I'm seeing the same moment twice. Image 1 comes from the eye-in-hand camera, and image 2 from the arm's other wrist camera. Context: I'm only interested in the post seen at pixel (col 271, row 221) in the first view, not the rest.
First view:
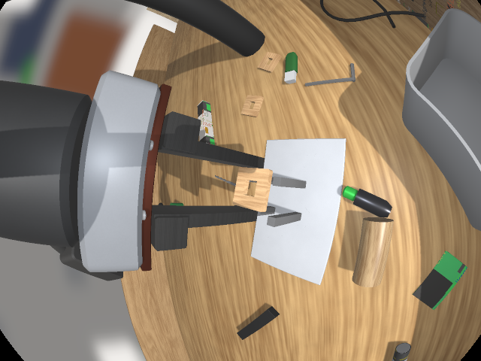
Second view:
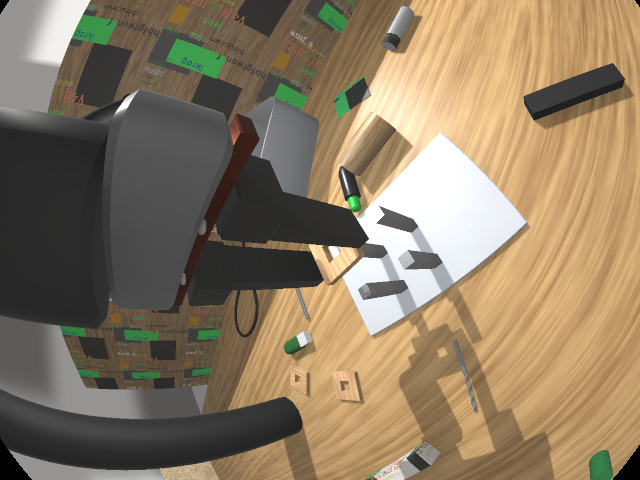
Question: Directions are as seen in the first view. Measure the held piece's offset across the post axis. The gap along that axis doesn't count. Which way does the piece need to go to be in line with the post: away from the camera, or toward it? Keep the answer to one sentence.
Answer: It needs to go toward the camera.
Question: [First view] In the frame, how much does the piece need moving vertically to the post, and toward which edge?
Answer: 28 mm, toward the bottom edge
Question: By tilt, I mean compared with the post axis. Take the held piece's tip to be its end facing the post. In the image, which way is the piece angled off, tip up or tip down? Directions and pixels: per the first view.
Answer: Tip down
